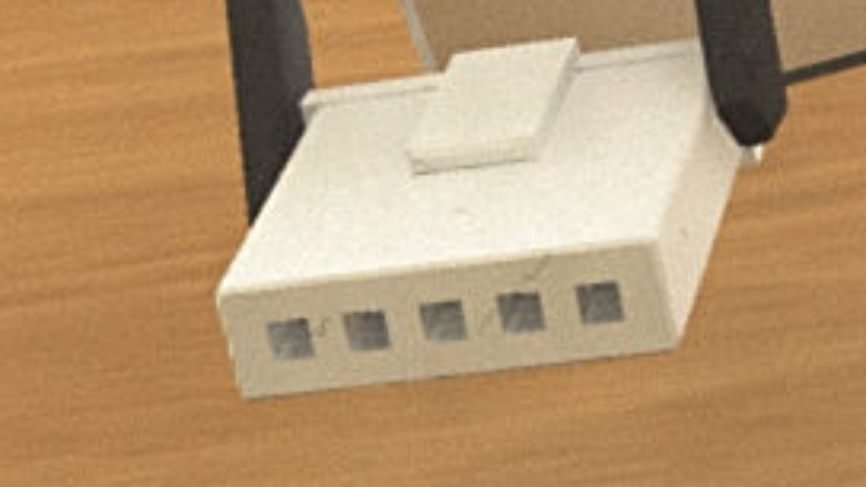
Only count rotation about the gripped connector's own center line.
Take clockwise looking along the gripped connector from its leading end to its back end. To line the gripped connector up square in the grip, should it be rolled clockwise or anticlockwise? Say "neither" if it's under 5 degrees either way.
Anticlockwise
